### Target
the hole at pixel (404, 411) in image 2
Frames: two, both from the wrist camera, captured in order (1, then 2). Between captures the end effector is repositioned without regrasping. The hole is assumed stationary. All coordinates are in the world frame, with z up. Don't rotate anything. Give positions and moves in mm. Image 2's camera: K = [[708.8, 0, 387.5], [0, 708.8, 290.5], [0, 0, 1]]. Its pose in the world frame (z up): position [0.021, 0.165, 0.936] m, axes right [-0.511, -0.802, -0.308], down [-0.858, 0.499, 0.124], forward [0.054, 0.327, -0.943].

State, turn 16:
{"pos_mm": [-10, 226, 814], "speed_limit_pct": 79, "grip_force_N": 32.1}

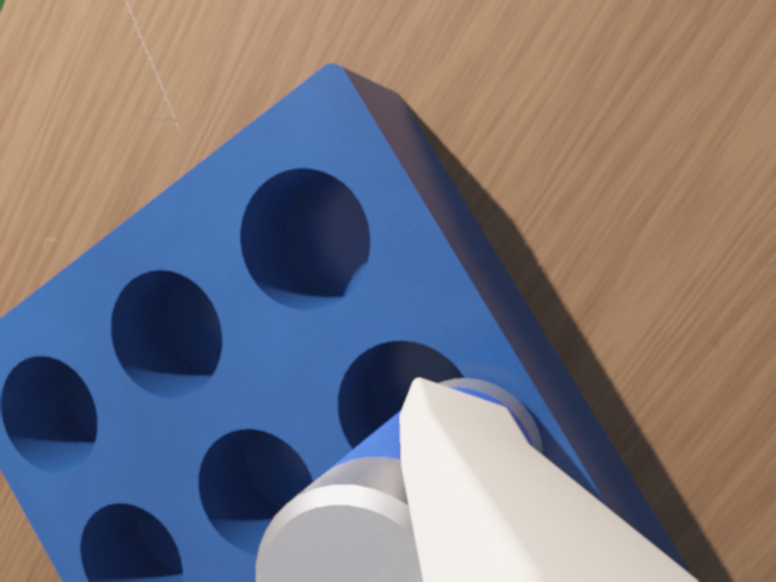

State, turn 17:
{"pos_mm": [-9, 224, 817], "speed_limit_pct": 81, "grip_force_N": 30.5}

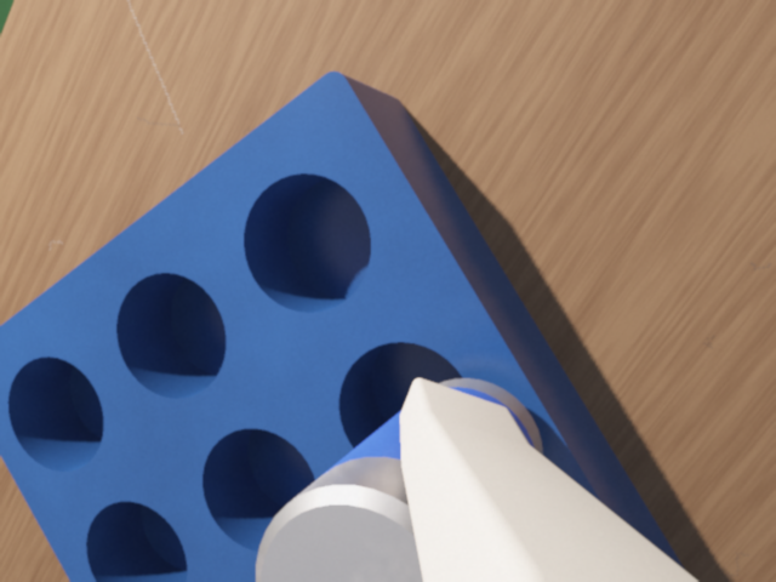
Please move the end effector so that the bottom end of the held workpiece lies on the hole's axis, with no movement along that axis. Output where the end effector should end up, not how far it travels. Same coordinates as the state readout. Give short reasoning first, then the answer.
Now at [-9, 224, 817]
Move by [14, 12, 0]
x: -9 + 14 = 5
y: 224 + 12 = 236
z: 817 + 0 = 817
So: [5, 236, 817]
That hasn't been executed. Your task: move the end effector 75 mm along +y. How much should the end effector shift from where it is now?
[0, 75, 0]
